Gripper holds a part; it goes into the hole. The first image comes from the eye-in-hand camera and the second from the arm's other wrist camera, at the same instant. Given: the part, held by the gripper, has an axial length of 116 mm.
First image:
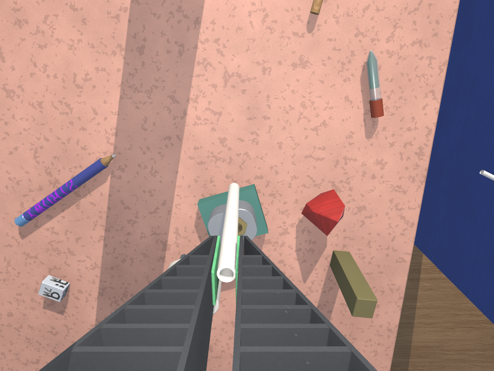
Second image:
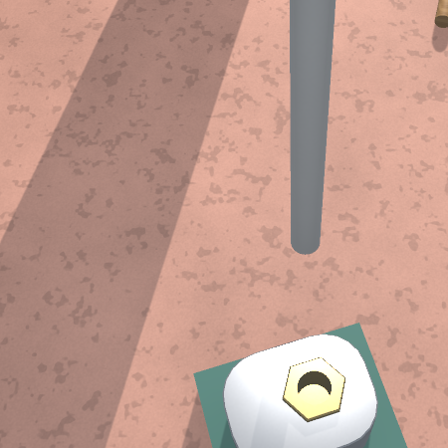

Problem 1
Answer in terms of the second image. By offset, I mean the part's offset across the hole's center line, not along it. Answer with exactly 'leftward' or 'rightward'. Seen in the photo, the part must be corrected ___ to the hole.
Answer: rightward
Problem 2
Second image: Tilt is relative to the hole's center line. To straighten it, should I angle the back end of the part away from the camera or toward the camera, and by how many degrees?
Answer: Toward the camera, 2 degrees
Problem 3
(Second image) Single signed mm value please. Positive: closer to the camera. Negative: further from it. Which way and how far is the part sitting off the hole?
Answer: -38
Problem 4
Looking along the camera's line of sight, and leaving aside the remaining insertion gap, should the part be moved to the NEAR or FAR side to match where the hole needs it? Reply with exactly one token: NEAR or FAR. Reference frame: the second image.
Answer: NEAR
